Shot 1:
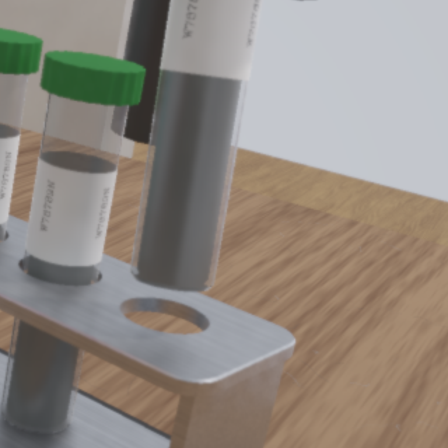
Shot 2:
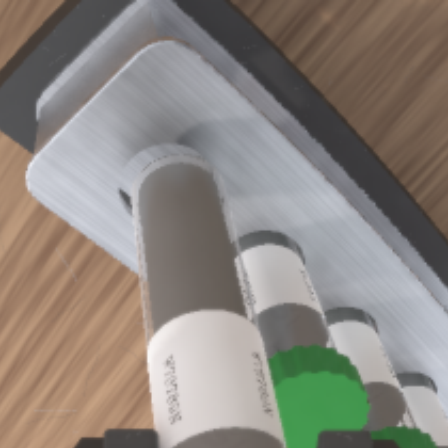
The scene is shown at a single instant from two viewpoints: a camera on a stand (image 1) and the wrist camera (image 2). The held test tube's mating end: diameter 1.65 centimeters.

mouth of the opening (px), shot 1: [164, 315]
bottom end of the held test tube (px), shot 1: [170, 282]
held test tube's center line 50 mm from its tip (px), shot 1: [212, 22]
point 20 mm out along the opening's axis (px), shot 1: [183, 221]
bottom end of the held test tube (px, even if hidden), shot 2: [177, 189]
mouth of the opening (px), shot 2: [167, 187]
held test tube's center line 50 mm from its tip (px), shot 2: [213, 403]
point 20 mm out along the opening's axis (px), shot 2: [177, 239]
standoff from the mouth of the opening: 8.5 mm
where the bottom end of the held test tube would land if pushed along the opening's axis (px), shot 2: [172, 169]
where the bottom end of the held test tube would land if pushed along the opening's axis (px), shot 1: [162, 321]
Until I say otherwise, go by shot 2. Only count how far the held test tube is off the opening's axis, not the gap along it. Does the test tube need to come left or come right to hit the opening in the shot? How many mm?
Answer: Left, 1.7 mm
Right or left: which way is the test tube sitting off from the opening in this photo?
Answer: right
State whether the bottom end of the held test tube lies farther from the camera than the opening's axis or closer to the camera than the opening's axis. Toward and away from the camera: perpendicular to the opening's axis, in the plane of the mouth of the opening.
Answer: closer
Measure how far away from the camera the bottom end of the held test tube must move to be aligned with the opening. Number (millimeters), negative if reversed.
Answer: 3.5
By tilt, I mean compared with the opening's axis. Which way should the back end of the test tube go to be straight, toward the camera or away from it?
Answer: Toward the camera, by 8°.
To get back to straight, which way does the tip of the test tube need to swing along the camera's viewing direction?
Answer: Away from the camera
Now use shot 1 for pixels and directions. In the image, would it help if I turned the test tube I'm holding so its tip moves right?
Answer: No
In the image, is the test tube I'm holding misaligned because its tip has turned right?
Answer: Yes
